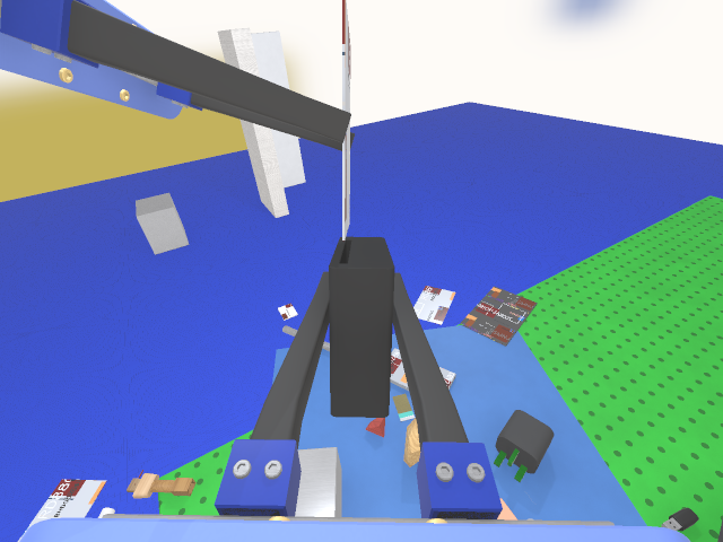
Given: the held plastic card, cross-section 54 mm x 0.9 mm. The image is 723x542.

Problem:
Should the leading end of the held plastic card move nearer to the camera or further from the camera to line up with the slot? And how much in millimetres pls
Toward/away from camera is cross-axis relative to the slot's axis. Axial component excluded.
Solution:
Hard to tell from this view: probably between 2.0 mm nearer and 10.0 mm further. I'd look again from closer, or from another side.
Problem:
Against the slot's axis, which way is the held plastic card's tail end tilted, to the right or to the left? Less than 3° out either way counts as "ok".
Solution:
ok
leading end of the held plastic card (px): (346, 230)
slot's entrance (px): (346, 249)
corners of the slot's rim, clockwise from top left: (346, 239), (351, 239), (347, 263), (339, 263)
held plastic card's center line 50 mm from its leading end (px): (347, 116)
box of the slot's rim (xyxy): [339, 239, 351, 263]
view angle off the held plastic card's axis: 81°
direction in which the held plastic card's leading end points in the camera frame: [-0.01, 0.97, 0.26]
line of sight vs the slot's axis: 78°
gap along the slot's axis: 9.1 mm
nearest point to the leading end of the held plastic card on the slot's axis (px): (346, 230)
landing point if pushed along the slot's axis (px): (346, 249)
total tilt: 0°
